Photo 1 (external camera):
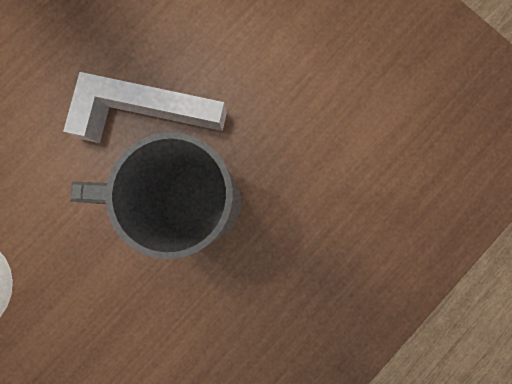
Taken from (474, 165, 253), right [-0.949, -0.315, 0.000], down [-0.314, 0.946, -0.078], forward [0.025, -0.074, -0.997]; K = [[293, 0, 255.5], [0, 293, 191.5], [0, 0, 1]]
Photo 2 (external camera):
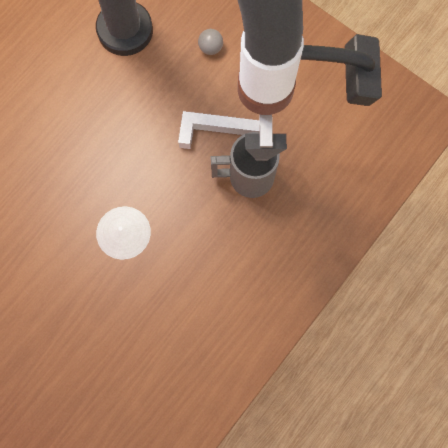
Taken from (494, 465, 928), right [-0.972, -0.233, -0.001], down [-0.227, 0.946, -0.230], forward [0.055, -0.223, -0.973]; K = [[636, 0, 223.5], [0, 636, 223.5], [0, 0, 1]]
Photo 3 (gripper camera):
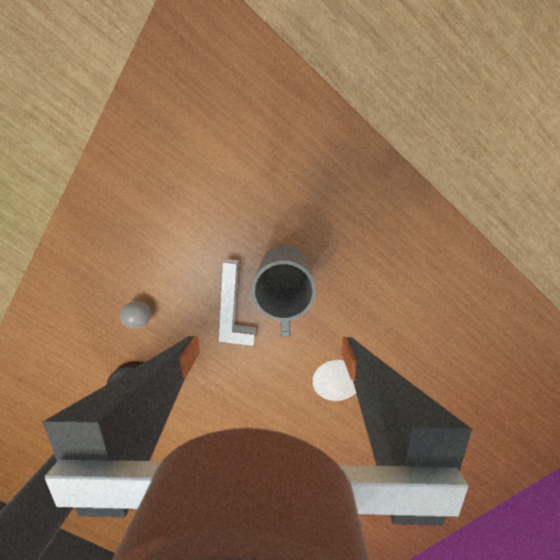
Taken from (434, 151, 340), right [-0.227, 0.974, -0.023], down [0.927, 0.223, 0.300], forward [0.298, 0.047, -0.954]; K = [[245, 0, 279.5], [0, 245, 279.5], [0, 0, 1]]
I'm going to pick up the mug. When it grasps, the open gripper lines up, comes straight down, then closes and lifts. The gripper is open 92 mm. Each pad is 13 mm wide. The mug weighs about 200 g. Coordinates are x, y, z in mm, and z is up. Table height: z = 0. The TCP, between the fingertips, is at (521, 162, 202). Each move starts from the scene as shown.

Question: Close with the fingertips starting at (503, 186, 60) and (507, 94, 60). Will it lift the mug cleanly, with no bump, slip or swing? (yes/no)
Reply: no

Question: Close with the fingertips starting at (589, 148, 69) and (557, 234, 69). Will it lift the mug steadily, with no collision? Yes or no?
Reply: Yes

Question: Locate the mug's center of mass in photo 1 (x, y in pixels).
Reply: (182, 199)

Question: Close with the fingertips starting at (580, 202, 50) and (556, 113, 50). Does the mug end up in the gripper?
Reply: Yes.

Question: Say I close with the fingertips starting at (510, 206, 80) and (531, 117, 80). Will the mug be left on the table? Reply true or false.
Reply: false

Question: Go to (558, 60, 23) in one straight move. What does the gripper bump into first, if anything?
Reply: The mug

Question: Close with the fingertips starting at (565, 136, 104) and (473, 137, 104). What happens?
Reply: The fingers miss it, and close on air.

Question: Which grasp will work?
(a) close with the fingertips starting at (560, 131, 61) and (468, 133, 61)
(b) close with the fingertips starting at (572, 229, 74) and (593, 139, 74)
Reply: (b)

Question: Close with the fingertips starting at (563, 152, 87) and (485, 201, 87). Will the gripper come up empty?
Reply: No.

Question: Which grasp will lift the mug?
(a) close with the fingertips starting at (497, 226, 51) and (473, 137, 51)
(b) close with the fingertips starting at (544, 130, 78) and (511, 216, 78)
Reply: (b)
